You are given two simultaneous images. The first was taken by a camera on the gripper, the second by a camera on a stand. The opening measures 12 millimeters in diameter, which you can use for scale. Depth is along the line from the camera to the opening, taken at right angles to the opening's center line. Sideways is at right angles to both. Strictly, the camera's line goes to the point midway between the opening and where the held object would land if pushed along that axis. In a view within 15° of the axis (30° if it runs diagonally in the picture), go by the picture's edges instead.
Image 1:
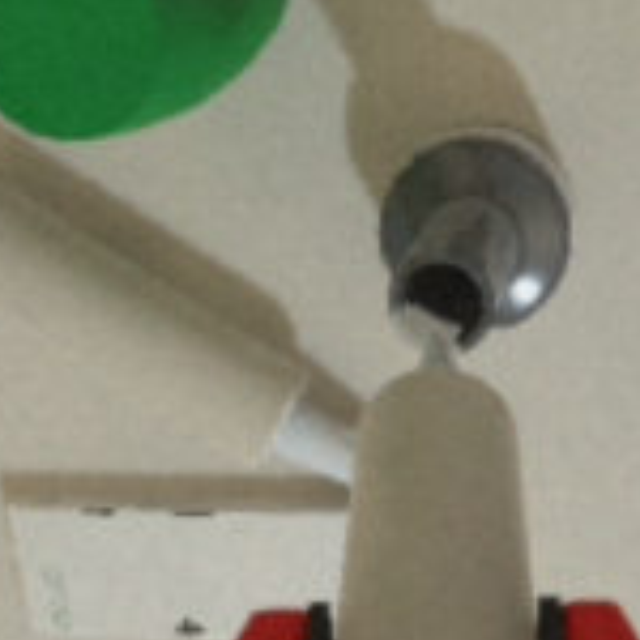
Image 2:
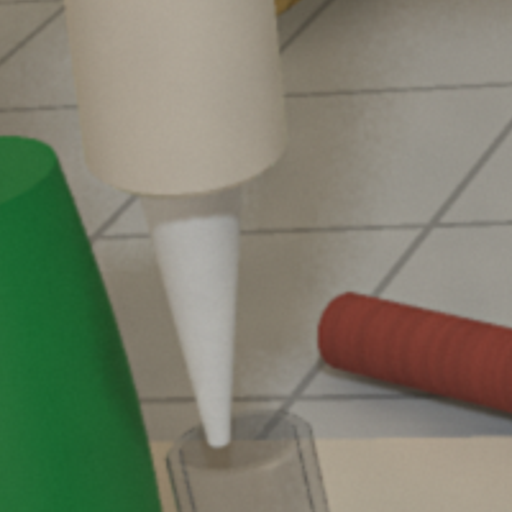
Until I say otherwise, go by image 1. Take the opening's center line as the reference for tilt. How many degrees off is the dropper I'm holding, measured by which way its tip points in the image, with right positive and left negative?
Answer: -9°
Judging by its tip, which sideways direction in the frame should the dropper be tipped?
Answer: Right
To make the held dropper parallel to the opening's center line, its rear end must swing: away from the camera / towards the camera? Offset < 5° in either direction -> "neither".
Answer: neither
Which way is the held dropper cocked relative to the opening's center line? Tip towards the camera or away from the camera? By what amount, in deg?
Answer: 0°
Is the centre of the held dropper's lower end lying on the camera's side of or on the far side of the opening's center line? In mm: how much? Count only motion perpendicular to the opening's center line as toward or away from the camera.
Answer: Far side, 3.8 mm
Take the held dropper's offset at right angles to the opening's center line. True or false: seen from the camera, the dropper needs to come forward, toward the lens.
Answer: True
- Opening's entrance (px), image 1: [440, 305]
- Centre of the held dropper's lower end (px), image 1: [437, 340]
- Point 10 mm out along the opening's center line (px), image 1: [429, 326]
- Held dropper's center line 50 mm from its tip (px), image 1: [436, 510]
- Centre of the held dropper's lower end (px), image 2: [218, 440]
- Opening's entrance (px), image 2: [237, 442]
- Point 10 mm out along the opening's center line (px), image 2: [217, 353]
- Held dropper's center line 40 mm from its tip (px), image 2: [178, 80]
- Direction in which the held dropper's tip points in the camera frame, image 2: [0.06, 0.88, 0.47]
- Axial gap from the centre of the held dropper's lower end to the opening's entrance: 2.4 mm
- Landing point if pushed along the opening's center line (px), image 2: [223, 461]
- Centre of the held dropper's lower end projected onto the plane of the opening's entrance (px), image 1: [440, 335]
